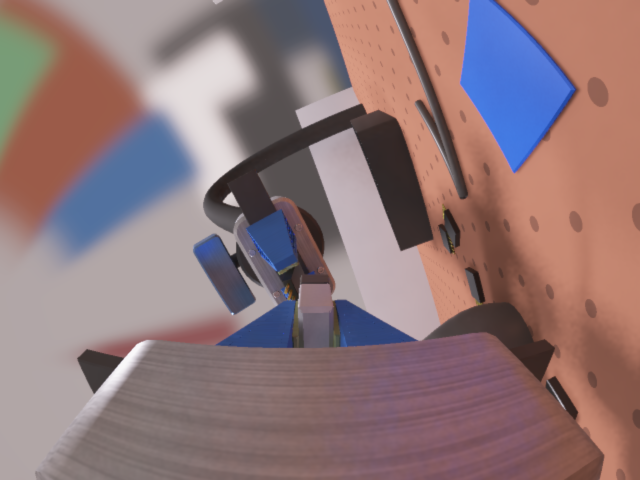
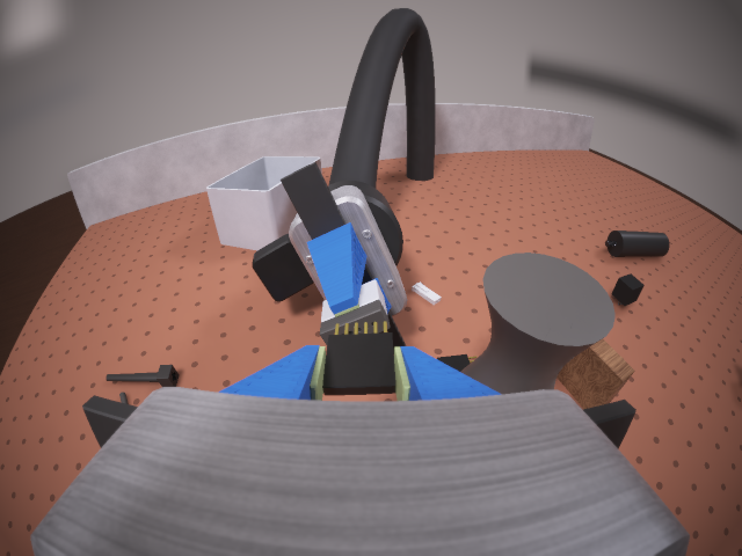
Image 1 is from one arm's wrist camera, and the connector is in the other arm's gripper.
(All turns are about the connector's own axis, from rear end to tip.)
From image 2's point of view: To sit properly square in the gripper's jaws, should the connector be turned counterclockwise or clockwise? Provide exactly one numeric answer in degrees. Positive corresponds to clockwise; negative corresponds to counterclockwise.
5
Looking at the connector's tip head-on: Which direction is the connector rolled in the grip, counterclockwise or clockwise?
Clockwise
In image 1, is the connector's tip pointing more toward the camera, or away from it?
Toward
